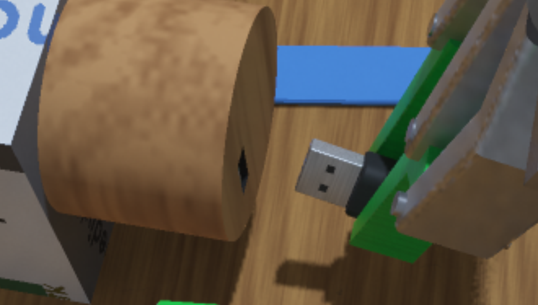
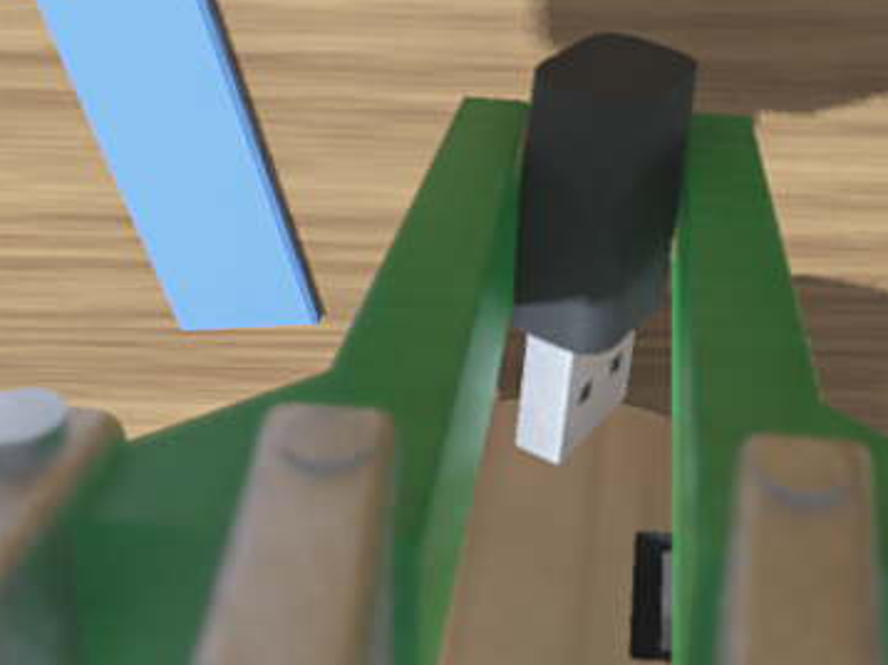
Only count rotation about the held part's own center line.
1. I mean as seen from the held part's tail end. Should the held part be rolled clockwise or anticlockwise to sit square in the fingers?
anticlockwise
